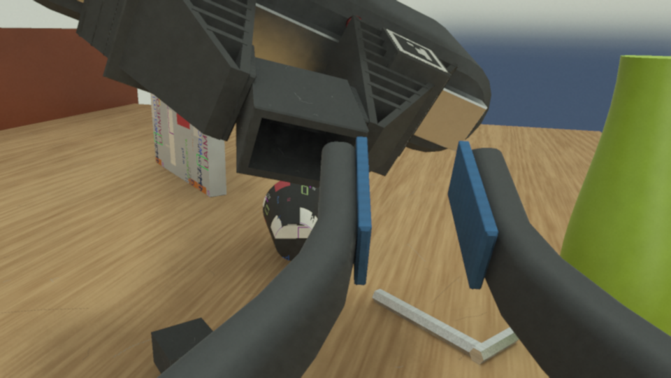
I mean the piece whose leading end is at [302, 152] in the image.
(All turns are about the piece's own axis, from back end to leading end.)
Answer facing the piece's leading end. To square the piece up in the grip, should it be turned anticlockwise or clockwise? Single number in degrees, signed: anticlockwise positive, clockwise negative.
-9

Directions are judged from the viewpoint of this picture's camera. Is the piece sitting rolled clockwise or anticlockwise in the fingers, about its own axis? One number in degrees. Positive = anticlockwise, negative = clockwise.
9

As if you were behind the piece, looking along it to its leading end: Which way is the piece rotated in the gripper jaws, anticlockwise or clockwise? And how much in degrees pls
9 degrees clockwise
